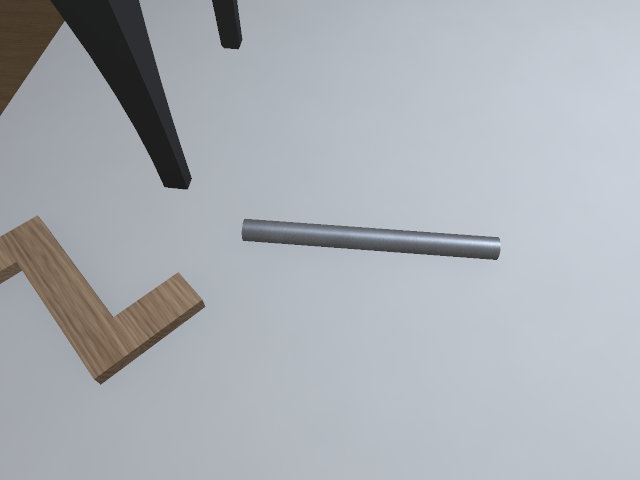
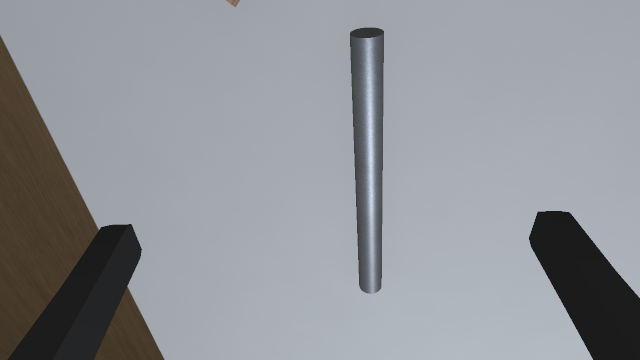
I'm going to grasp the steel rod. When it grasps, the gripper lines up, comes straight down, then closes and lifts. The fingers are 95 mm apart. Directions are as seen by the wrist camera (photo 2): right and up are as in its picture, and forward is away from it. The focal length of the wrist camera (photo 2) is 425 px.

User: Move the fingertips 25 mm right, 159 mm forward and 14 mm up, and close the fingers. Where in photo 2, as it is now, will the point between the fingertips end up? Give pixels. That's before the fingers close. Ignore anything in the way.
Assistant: (366, 177)

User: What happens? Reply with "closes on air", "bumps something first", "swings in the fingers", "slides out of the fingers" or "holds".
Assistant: holds
